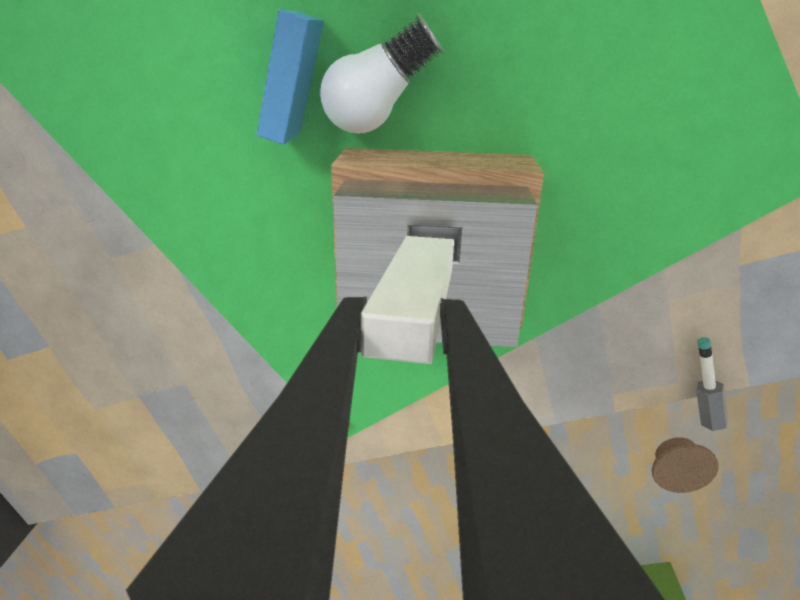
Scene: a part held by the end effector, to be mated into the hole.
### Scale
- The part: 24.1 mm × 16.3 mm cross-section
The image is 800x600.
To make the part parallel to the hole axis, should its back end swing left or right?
right
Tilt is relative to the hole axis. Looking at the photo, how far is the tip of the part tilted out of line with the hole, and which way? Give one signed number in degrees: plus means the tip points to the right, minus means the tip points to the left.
4.6°
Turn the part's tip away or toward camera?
toward
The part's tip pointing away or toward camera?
away
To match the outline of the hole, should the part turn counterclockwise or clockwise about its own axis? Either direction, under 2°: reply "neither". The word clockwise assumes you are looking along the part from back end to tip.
neither
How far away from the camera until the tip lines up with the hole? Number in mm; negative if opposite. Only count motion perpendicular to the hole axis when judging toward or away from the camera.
+1.0
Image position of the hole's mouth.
(433, 244)
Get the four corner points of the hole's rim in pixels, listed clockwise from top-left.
(409, 226), (460, 228), (457, 262), (408, 259)
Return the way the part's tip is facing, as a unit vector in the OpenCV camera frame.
[0.16, -0.36, 0.92]
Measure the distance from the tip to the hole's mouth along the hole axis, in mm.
14.1
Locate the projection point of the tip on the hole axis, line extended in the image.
(433, 254)
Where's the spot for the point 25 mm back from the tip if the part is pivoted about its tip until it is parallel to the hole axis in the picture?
(427, 272)
